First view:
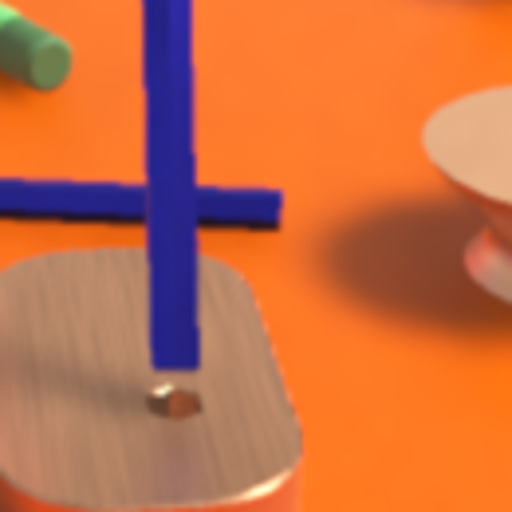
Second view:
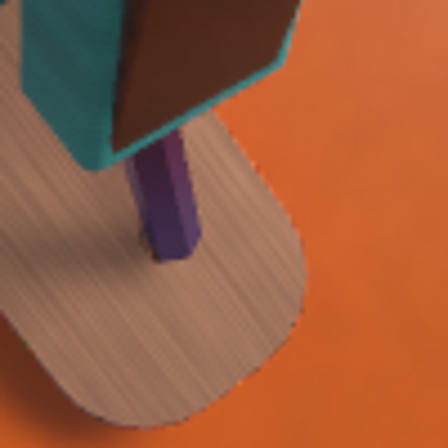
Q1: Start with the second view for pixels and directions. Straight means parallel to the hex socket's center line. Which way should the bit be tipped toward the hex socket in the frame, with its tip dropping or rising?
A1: rising

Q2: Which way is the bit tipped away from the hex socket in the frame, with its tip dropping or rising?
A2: dropping

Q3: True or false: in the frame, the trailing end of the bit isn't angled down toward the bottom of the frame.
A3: True

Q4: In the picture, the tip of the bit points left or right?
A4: right
